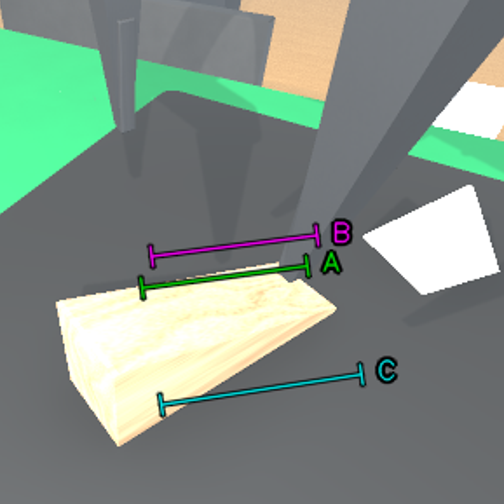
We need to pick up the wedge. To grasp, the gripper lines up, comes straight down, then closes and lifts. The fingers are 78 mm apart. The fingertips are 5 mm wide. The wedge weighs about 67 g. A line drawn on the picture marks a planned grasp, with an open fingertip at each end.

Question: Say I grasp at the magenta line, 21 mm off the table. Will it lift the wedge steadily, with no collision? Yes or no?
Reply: No
